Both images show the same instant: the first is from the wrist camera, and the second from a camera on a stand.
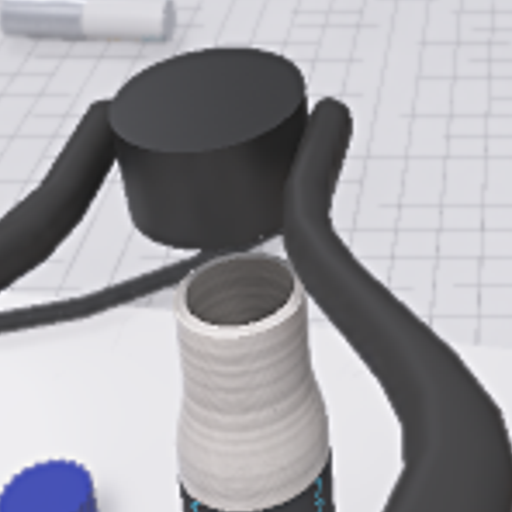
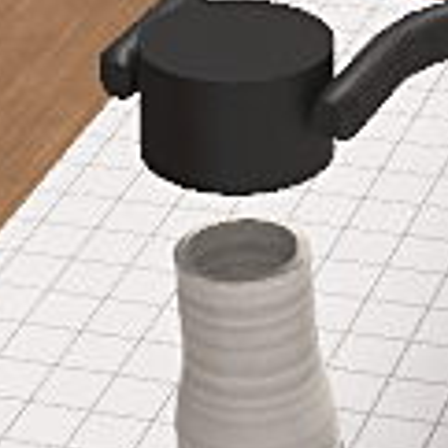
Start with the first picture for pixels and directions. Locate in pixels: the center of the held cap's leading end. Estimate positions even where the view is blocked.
(224, 192)
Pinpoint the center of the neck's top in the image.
(240, 290)
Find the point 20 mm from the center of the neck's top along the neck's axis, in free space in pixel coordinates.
(227, 158)
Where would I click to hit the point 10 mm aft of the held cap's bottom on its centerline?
(213, 125)
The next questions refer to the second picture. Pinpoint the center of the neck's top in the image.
(241, 247)
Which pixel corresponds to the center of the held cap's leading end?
(237, 150)
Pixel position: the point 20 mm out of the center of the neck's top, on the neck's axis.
(229, 96)
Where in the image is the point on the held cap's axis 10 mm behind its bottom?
(236, 72)
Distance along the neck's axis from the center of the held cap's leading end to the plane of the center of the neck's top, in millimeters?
14.0 mm
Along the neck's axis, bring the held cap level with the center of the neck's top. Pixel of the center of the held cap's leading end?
(246, 255)
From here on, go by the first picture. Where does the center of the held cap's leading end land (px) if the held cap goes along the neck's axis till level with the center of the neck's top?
(233, 282)
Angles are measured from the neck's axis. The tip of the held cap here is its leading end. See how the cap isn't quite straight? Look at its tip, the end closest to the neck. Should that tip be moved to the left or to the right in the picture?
Left
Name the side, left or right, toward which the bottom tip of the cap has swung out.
right
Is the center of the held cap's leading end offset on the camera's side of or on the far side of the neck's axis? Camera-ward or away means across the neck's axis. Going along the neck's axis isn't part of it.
Far side
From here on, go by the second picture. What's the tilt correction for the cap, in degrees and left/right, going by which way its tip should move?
3° right
